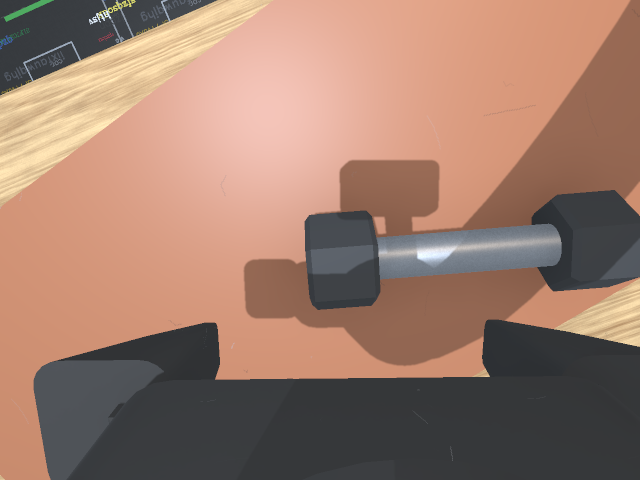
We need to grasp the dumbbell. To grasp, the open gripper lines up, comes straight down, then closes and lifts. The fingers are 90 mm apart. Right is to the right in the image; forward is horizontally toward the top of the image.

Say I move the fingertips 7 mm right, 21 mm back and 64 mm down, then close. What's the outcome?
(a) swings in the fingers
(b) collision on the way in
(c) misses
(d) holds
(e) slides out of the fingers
c
